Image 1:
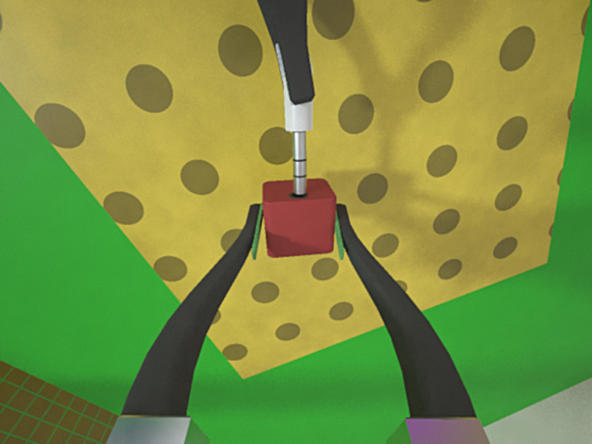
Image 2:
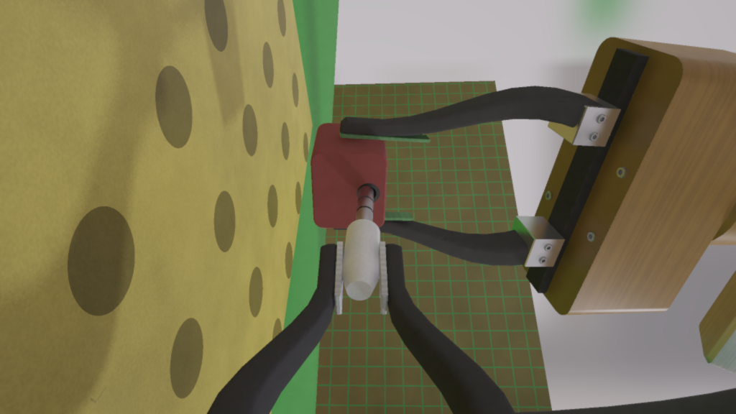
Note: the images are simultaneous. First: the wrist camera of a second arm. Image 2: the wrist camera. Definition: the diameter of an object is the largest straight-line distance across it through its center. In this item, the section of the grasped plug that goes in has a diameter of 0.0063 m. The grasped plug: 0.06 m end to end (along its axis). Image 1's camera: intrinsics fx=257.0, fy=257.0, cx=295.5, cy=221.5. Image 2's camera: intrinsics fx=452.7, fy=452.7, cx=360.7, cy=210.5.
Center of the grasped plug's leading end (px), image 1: (300, 193)
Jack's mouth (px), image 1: (298, 195)
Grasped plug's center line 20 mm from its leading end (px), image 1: (299, 152)
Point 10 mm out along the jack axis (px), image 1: (298, 175)
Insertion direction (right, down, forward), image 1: [0.02, 0.87, 0.48]
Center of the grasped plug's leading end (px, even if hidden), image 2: (366, 191)
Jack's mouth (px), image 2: (368, 193)
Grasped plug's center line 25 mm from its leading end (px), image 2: (363, 225)
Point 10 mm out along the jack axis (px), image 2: (368, 206)
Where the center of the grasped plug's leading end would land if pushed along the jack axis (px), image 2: (366, 191)
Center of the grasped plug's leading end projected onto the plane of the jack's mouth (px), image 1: (300, 194)
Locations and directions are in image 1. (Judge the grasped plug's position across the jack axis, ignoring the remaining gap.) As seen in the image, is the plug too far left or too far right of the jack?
Too far right
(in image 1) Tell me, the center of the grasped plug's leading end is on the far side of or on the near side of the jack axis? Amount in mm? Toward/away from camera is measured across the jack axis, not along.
1.0 mm to the far side
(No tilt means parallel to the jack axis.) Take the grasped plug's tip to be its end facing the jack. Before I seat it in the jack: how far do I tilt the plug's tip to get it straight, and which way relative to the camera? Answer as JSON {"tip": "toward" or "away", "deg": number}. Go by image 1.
{"tip": "away", "deg": 2}
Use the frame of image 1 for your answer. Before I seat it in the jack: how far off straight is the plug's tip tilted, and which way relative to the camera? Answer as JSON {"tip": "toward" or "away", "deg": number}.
{"tip": "toward", "deg": 2}
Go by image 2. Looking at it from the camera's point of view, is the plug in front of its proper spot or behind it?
front
